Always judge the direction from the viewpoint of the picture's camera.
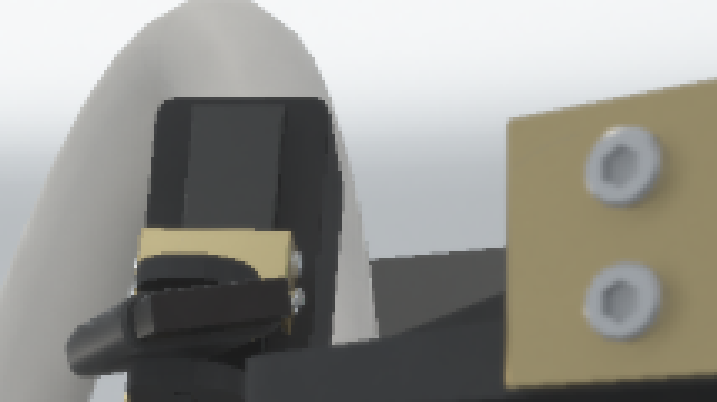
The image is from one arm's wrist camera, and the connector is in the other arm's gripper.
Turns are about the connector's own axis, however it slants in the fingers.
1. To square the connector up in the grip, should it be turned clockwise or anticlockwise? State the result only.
clockwise
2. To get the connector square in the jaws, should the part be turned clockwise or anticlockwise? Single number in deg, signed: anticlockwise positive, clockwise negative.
-16
